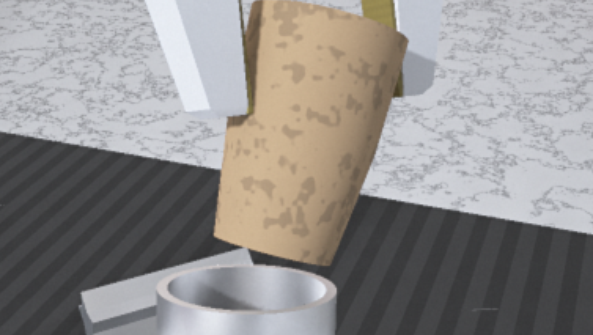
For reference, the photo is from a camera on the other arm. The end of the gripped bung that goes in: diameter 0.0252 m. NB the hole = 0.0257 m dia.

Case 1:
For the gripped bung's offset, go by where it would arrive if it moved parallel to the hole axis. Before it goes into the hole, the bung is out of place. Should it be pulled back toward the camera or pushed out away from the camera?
Pulled back
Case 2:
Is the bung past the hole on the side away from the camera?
Yes
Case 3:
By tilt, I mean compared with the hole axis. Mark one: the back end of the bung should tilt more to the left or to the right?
left
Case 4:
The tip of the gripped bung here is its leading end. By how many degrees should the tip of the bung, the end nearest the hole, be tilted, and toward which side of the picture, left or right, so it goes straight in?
13° to the right
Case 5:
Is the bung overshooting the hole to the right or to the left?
right
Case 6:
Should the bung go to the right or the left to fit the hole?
It should go to the left.
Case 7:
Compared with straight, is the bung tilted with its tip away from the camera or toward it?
It's tilted with its tip toward the camera.
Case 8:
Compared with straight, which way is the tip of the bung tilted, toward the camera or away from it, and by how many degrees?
Toward the camera, 9°
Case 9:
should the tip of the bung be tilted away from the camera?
yes
